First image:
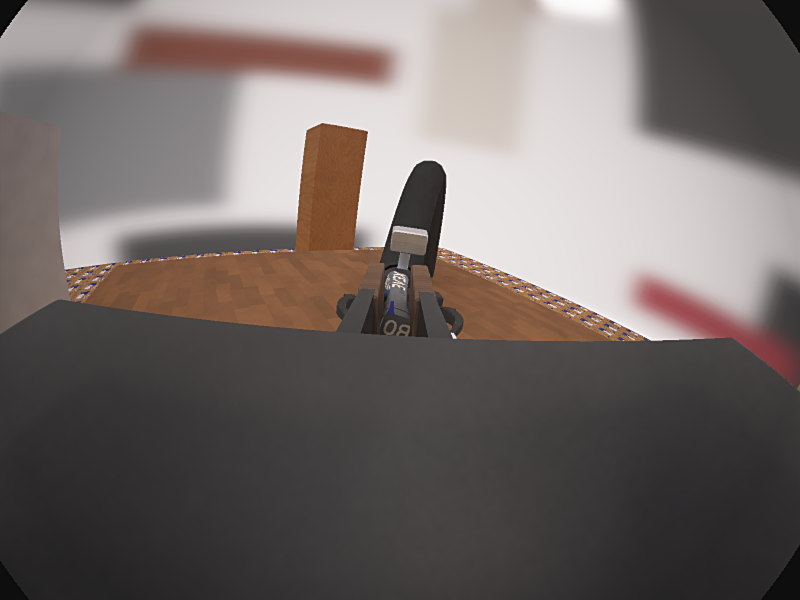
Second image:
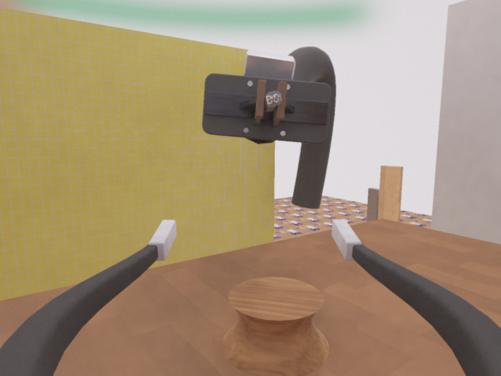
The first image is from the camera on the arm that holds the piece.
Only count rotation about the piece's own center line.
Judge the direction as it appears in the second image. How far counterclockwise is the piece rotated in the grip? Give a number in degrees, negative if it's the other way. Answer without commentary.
17
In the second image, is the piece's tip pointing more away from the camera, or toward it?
toward
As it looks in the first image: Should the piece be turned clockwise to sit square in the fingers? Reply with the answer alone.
no
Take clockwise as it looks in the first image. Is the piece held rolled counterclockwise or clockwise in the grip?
clockwise
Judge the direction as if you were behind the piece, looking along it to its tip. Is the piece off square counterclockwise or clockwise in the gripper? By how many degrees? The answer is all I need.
clockwise, 17 degrees
